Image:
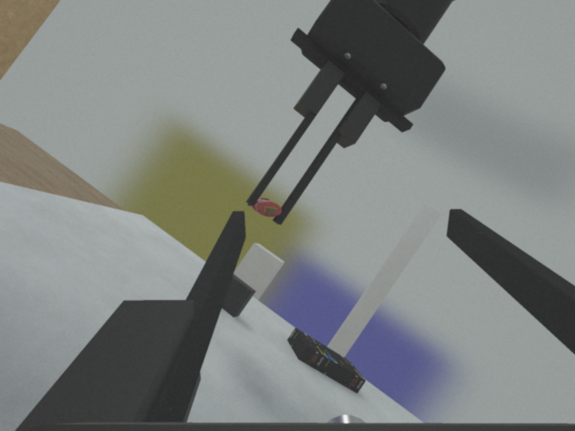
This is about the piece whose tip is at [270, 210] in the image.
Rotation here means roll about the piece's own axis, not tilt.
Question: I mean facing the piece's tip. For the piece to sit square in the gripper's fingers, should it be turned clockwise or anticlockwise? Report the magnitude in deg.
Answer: Clockwise, 27 deg

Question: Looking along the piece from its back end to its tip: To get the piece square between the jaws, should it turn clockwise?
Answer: No

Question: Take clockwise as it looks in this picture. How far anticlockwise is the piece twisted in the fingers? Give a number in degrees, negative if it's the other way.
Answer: 27
